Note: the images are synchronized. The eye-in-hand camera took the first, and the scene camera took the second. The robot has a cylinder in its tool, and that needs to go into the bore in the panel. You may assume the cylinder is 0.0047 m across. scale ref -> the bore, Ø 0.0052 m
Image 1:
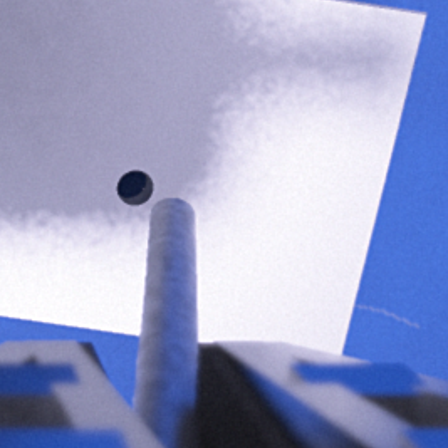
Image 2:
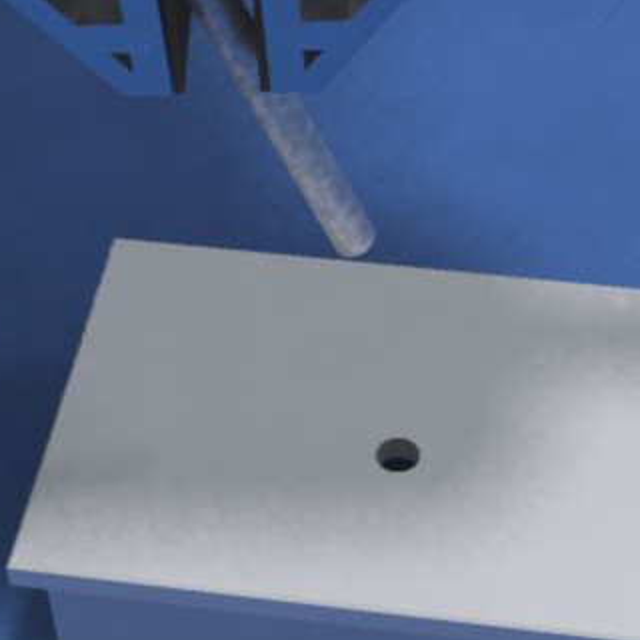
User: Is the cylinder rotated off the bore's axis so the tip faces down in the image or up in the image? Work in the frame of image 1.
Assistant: Up
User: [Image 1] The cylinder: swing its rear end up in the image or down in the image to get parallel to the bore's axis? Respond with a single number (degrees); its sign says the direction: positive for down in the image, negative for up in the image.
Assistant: -7.7
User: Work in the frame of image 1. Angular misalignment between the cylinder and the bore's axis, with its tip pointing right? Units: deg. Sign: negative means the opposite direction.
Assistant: +17.6
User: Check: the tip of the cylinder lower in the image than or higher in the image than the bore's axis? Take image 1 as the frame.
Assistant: Higher
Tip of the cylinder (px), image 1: [173, 217]
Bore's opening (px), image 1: [135, 188]
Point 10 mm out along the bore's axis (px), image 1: [155, 210]
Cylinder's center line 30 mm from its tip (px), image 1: [167, 399]
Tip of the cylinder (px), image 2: [354, 239]
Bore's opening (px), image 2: [397, 455]
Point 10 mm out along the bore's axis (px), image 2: [396, 398]
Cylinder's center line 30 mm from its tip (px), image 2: [254, 67]
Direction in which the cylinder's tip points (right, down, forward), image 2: [0.35, 0.54, 0.77]
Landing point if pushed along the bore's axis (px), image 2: [362, 416]
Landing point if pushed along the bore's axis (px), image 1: [107, 147]
